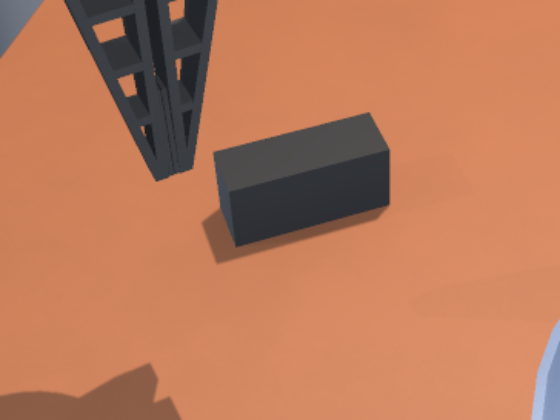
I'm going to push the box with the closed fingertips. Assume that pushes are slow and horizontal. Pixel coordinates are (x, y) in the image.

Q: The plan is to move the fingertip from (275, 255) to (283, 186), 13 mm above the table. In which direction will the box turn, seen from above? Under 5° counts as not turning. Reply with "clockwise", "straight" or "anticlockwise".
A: clockwise
